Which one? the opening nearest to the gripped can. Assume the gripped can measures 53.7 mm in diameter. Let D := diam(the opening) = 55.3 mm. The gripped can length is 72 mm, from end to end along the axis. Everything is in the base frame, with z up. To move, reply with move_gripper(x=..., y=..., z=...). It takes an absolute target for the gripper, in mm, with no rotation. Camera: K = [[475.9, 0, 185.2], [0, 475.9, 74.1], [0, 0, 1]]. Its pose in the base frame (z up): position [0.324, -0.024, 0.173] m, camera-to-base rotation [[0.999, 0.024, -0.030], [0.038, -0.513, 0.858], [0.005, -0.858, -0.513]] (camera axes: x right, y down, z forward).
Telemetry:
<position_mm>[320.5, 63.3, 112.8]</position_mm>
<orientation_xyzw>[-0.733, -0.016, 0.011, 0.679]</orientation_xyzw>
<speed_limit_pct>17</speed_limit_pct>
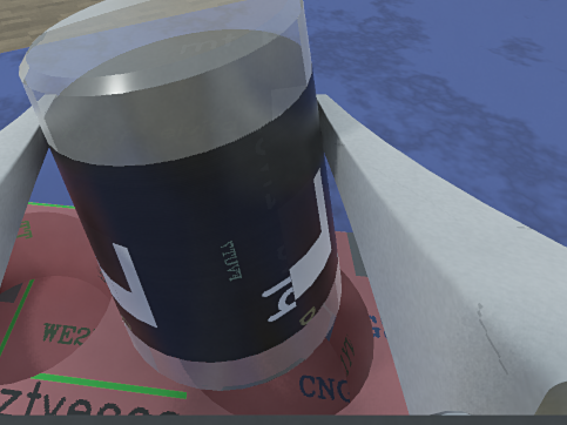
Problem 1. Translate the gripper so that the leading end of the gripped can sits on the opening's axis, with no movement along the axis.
move_gripper(x=332.1, y=67.5, z=112.8)
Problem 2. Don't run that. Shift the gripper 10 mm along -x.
move_gripper(x=310.5, y=63.3, z=112.8)
